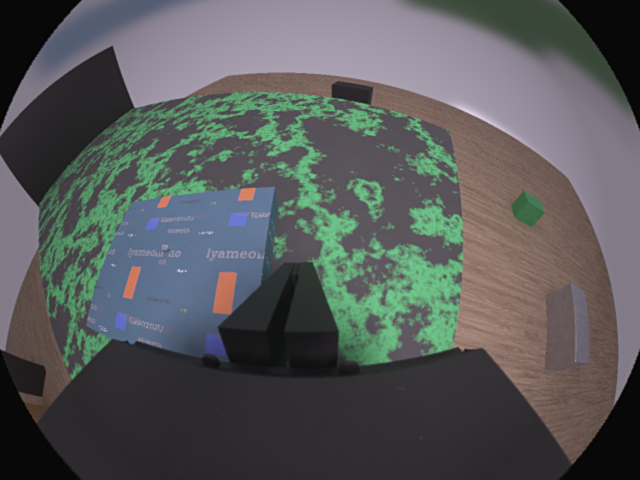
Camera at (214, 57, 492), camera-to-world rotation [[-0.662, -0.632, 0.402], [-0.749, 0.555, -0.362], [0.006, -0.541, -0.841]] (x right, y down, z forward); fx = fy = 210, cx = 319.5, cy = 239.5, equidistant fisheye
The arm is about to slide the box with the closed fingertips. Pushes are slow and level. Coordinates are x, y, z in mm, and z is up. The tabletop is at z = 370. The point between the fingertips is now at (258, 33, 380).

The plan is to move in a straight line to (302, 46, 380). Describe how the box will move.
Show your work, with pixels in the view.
The push goes from (299, 273) to (243, 237).
In the view, it goes mostly left.
The center of mass is at (168, 267).
The push's line passes above the center of mass.
Pushing left, above the center of mass, turns it counterclockwise.
Answer: It slides, and turns counterclockwise by about 5° (seen from above).

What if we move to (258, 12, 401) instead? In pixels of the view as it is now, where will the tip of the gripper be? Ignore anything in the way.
(326, 233)

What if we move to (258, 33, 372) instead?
(300, 279)
